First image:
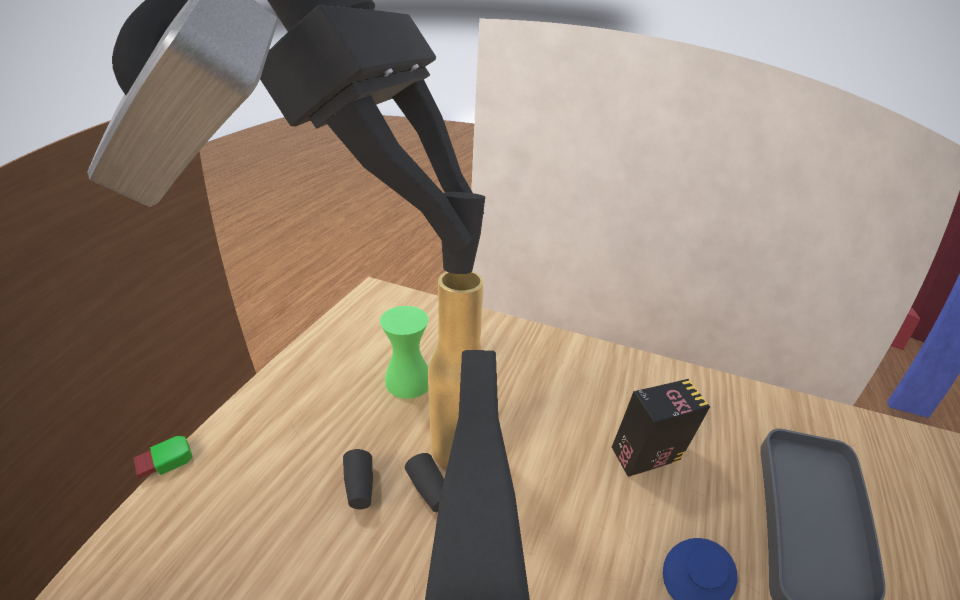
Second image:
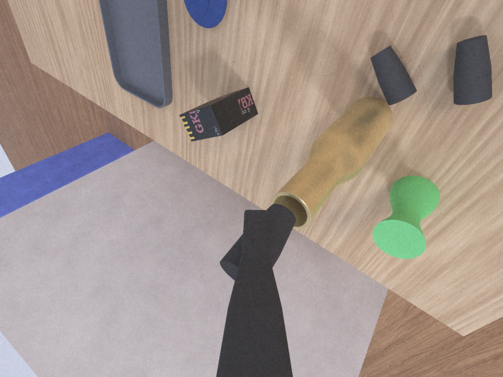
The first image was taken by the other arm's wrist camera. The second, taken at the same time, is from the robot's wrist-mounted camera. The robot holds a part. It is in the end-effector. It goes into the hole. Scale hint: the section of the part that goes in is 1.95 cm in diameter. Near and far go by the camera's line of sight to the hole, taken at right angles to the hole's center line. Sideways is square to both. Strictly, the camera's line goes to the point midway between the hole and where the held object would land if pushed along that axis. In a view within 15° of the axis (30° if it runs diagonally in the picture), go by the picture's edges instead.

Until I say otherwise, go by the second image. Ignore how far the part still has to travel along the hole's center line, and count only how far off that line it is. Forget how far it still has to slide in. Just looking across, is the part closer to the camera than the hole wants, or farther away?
closer
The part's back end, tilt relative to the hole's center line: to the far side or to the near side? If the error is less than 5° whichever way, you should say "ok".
Far side
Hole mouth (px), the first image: [461, 280]
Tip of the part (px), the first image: [457, 269]
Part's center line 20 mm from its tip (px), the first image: [461, 230]
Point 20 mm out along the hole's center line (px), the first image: [462, 245]
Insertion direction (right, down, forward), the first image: [-0.05, 0.83, 0.55]
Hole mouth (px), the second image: [289, 211]
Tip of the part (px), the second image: [282, 214]
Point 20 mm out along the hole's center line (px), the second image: [270, 234]
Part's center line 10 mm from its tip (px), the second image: [272, 229]
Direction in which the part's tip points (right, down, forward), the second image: [0.55, -0.66, 0.51]
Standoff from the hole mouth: 9 mm
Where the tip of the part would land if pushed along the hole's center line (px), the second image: [291, 204]
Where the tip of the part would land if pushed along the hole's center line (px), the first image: [457, 285]
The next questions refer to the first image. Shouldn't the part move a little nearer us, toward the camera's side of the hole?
No
